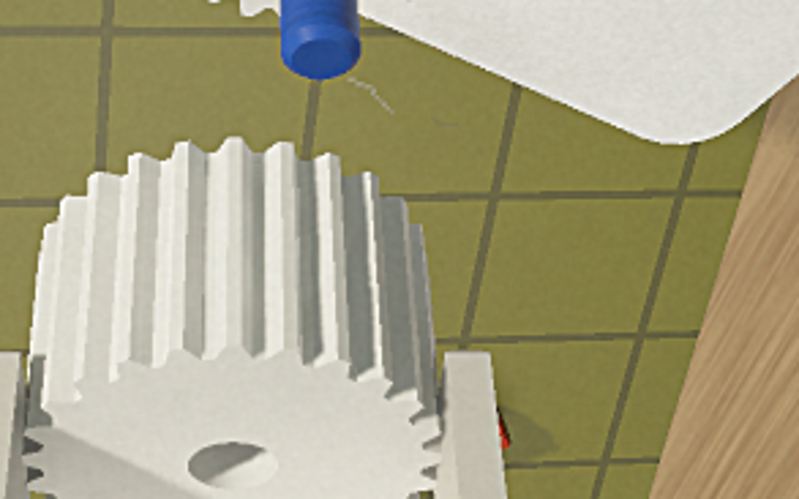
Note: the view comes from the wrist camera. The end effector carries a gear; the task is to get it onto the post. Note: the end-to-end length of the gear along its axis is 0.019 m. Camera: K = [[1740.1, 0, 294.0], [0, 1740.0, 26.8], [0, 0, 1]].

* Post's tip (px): (321,59)
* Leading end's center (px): (233,264)
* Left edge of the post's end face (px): (291,60)
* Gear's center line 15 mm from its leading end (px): (233,420)
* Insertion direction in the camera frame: [-0.02, -0.71, 0.70]
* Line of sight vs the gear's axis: 53°
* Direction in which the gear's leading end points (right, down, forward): [-0.02, -0.71, 0.70]
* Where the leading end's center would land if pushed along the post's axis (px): (234,184)

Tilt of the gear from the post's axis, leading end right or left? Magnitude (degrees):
0°

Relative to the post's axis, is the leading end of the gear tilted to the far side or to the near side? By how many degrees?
0°

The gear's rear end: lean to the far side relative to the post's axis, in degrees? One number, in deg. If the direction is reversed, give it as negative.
0

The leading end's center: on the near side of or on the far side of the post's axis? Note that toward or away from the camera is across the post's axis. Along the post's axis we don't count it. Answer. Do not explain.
Far side

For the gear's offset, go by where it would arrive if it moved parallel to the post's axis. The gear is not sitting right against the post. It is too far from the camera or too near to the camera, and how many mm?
Too far from the camera, by 15.6 mm.
